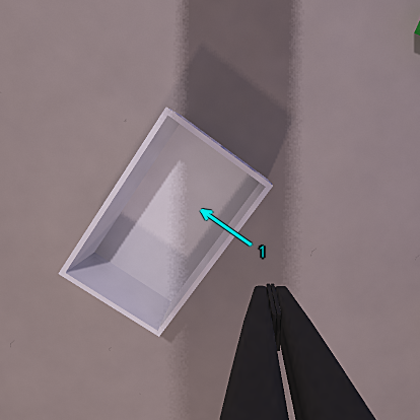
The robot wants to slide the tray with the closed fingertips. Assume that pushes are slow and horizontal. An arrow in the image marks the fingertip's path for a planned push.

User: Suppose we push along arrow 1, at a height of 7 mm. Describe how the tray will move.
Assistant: It slides, and turns counterclockwise by about 15° (seen from above).
